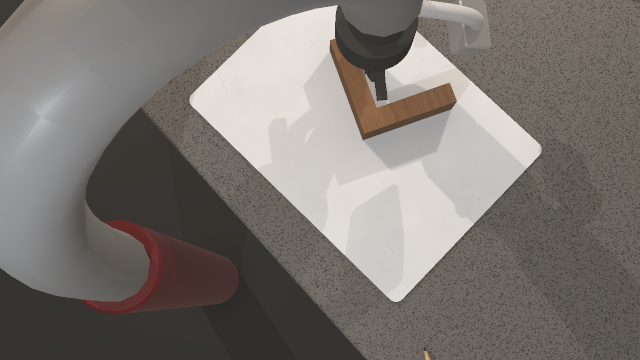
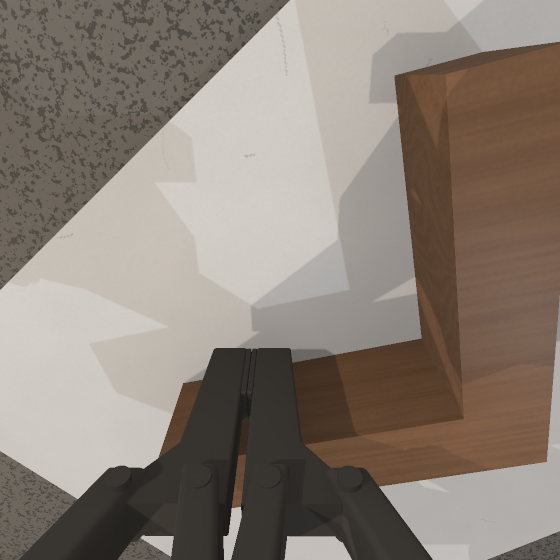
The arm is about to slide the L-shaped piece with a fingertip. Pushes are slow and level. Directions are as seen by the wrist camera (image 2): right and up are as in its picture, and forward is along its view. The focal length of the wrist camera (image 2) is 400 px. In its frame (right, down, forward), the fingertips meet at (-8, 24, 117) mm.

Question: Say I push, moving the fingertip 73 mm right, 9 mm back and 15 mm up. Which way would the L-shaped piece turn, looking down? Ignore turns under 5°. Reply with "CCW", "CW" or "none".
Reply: none

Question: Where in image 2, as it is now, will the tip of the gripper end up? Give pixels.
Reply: (521, 312)

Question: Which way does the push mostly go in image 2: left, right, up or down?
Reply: right

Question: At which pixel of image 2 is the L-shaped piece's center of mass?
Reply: (389, 351)

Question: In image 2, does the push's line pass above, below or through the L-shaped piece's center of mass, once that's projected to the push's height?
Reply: Through it
